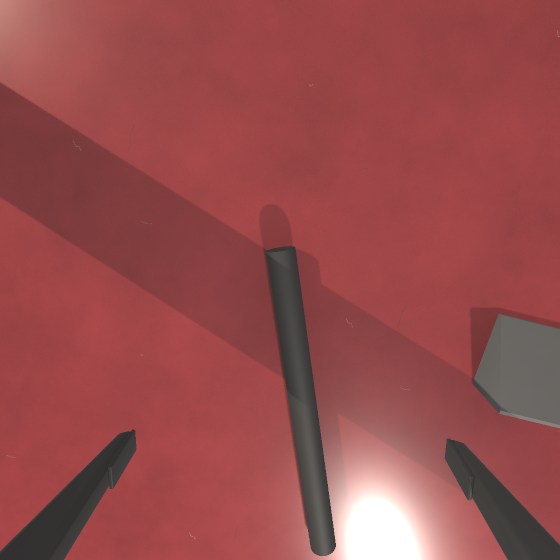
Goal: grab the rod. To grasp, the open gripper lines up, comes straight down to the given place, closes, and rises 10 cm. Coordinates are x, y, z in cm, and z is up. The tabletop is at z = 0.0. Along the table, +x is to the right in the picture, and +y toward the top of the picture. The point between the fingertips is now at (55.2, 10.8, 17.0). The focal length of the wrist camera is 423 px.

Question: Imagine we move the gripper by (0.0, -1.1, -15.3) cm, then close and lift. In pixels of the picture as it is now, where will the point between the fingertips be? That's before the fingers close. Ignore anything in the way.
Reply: (291, 308)

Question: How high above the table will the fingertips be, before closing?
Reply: 1.7 cm

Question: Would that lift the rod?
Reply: No.
